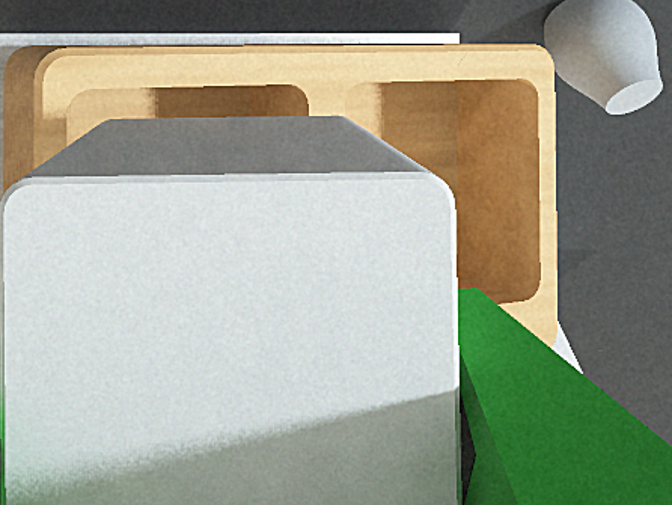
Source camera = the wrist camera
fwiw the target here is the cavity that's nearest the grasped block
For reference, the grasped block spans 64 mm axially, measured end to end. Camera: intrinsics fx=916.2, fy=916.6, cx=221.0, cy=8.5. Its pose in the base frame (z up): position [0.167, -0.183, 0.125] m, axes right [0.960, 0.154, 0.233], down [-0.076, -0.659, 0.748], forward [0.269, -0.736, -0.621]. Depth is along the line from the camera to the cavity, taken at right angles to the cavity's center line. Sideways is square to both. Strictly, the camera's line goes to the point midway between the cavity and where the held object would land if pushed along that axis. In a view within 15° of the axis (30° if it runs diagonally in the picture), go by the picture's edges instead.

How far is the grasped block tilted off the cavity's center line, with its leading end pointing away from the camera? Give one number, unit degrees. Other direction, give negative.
18

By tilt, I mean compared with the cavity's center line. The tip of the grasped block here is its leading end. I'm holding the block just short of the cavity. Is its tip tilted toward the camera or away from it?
Away from the camera.

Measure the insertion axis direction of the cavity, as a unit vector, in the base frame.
[-0.10, -0.76, -0.64]

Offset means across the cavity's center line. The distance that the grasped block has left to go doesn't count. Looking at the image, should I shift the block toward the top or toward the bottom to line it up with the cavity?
Shift it toward the top of the image.

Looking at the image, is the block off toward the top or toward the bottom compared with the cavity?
It's off toward the bottom of the image.

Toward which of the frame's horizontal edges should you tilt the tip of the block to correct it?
Toward the bottom edge

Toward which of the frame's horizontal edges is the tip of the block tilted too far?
Toward the top edge

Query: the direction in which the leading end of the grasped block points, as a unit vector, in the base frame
[0.27, -0.76, -0.60]

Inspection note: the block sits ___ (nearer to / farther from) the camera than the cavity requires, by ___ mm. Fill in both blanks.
Farther from, 2.6 mm

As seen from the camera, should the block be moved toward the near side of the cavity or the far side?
near
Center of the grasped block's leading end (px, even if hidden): (227, 250)
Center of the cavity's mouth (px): (194, 214)
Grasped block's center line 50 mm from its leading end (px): (229, 355)
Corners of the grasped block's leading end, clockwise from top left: (96, 122), (354, 118), (359, 379), (99, 383)
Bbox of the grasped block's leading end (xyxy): [96, 118, 359, 383]
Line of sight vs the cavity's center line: 22°
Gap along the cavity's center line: 1.38 cm
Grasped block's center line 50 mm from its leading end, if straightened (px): (386, 346)
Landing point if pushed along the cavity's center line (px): (199, 233)
